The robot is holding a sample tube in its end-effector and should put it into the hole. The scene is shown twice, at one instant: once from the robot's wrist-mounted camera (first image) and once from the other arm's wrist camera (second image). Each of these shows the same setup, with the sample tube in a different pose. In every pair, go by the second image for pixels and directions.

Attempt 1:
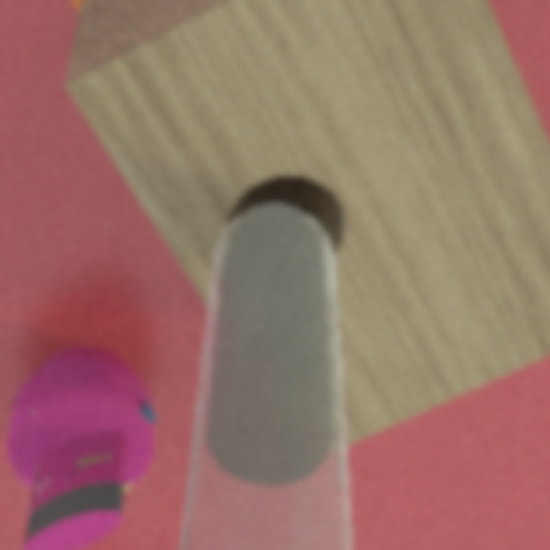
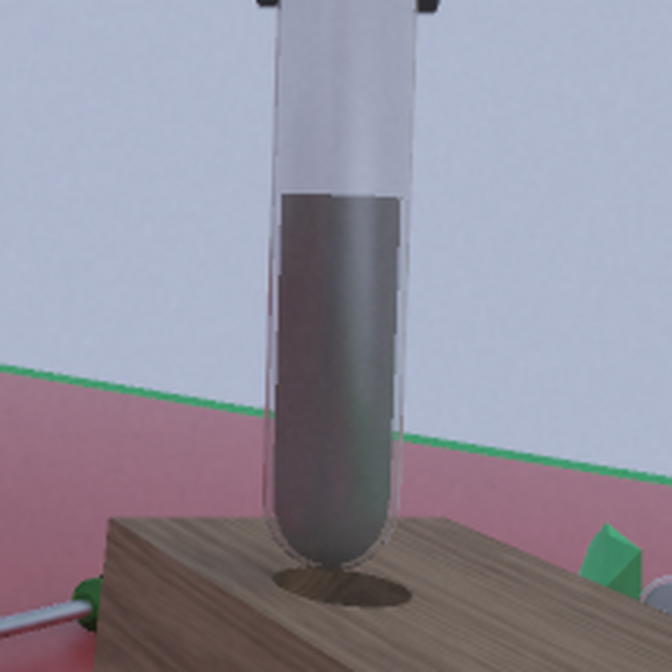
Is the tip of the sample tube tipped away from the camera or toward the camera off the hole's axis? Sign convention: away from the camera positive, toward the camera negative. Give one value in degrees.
0

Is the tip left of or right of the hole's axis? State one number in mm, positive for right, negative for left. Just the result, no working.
-3

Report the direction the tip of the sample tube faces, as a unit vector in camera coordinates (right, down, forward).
[-0.03, 0.99, 0.12]

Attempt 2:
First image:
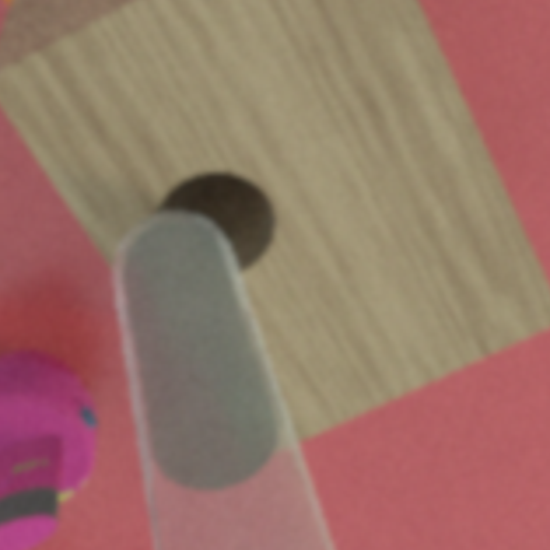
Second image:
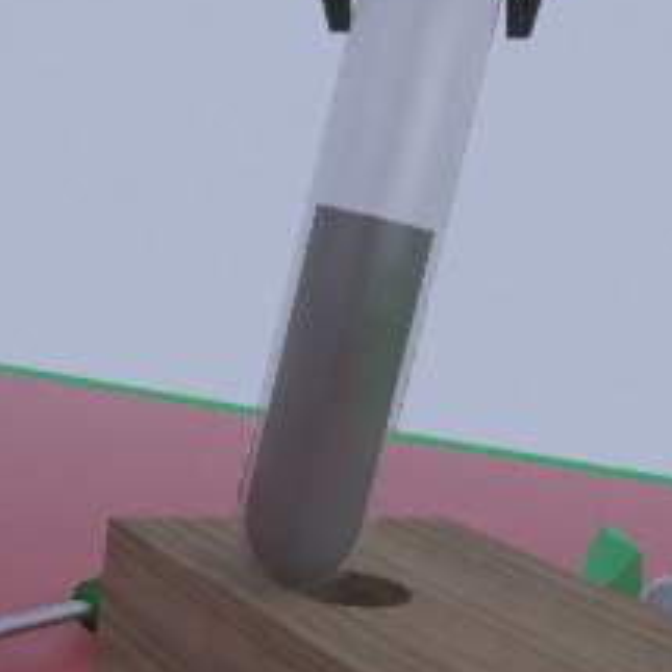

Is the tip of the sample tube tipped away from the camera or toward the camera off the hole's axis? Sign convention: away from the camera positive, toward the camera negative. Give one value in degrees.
-1

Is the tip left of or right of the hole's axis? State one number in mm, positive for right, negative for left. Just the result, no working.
-9

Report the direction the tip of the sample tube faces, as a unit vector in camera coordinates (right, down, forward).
[-0.23, 0.97, 0.10]

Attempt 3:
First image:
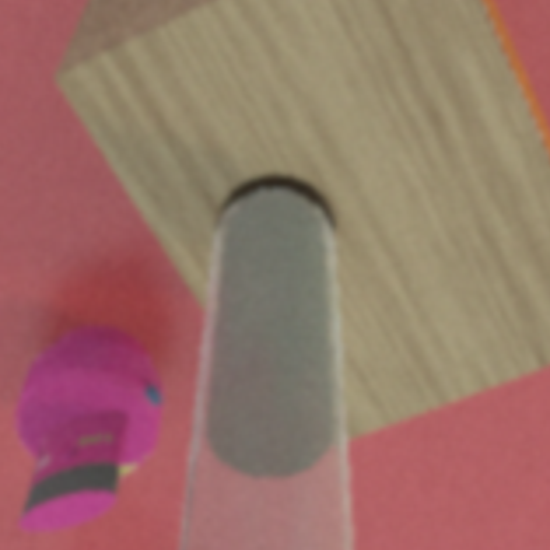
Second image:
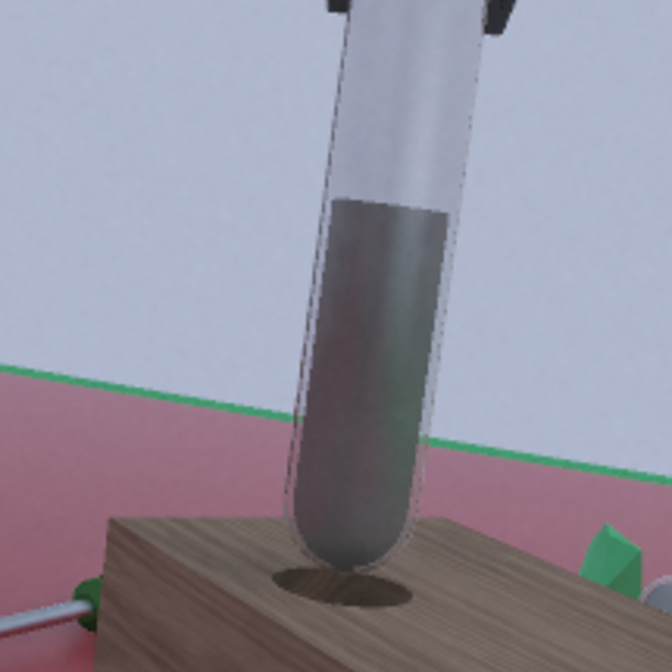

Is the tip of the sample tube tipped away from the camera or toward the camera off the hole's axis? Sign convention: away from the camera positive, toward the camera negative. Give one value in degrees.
0

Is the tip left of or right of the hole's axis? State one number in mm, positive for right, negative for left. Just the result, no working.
0

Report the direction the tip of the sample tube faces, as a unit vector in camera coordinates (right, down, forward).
[-0.13, 0.98, 0.11]

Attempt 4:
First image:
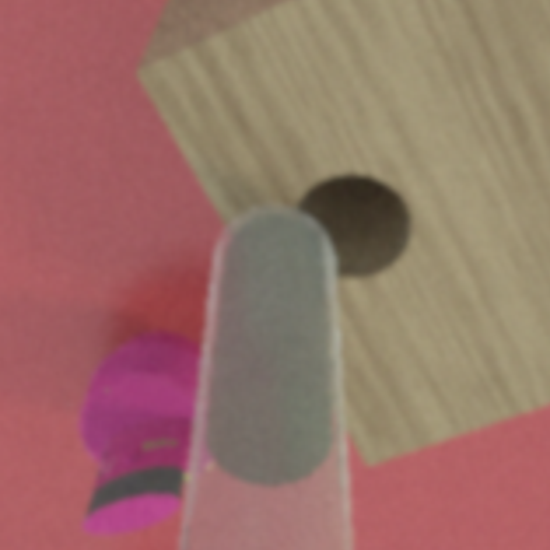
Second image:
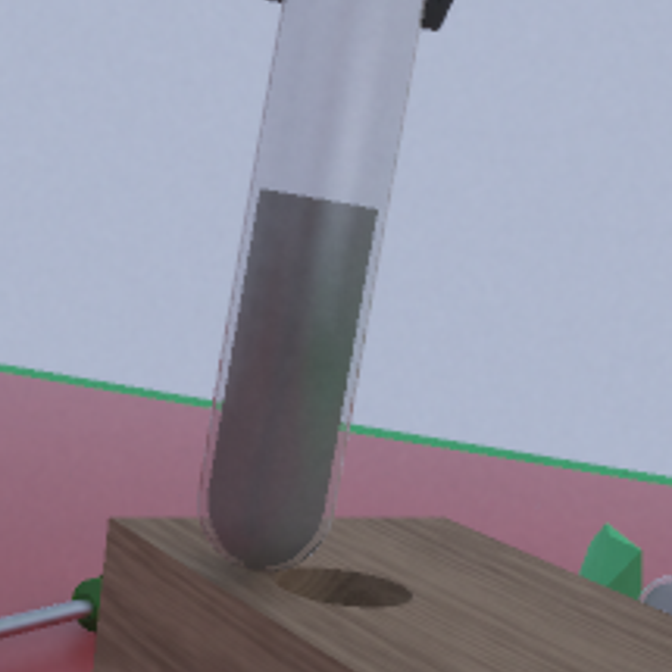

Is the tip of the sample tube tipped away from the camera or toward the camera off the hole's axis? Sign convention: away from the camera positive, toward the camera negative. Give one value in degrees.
-1

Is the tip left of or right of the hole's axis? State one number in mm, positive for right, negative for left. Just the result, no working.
-14

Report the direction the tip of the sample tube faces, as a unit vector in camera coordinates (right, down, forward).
[-0.17, 0.98, 0.10]

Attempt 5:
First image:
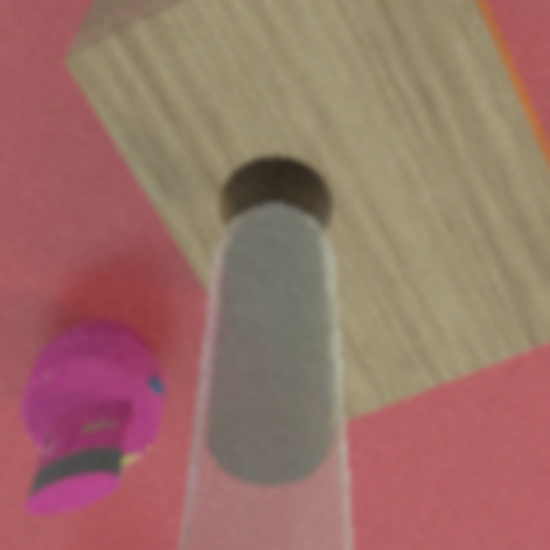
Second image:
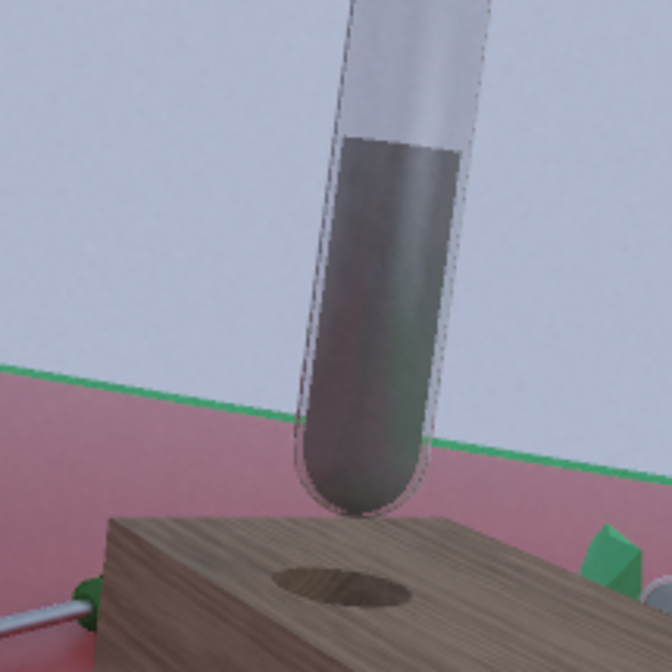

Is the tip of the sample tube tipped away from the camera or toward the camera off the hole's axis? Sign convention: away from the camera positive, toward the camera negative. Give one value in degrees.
0

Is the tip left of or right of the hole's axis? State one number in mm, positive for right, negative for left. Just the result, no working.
0

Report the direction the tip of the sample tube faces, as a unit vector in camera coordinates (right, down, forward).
[-0.13, 0.98, 0.11]
